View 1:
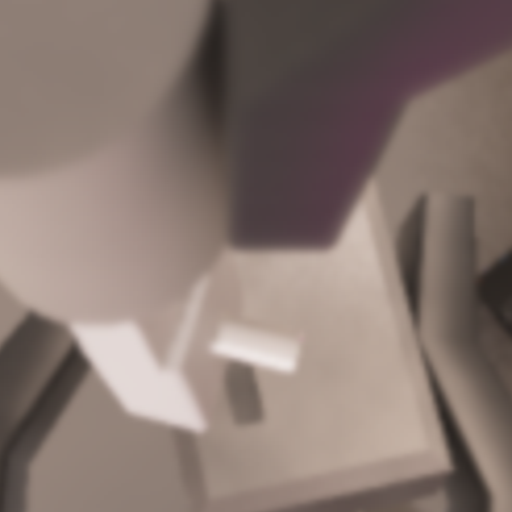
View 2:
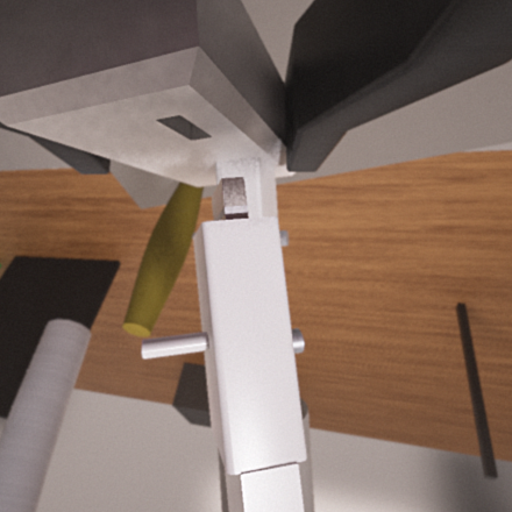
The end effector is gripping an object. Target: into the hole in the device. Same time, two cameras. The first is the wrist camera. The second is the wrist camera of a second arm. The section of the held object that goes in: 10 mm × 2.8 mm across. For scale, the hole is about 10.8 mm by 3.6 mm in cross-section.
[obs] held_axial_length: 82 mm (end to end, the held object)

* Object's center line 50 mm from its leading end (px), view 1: [119, 204]
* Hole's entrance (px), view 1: [239, 379]

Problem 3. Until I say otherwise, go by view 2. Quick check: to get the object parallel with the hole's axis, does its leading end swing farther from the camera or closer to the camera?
Closer

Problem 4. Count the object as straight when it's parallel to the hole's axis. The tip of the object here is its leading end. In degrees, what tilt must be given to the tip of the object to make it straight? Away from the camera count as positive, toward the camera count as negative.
-5.0°
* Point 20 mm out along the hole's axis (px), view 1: [237, 318]
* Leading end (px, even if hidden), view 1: [190, 366]
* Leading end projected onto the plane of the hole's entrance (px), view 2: [222, 122]
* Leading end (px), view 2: [226, 187]
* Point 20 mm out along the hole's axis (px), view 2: [194, 275]

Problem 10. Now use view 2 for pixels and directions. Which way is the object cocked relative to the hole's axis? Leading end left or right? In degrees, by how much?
Left, 2.4 degrees

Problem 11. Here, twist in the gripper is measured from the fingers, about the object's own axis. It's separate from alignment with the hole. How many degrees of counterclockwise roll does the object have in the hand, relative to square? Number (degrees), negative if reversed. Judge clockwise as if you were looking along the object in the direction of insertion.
-16.8
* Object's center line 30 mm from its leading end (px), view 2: [251, 425]
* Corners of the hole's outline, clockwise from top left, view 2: [154, 119], [180, 114], [213, 137], [191, 140]

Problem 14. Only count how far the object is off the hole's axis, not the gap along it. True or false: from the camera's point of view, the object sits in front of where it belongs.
True

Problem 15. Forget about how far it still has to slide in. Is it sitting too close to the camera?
Yes
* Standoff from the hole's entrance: 8.6 mm
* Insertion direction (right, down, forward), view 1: [0.06, 0.19, 0.98]
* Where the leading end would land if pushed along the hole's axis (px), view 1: [194, 390]
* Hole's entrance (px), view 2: [186, 129]

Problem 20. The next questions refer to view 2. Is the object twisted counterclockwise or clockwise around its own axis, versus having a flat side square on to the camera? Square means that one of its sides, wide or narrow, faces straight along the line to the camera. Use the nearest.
Clockwise

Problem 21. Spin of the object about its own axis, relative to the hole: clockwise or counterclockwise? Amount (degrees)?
Clockwise, 29.5 degrees
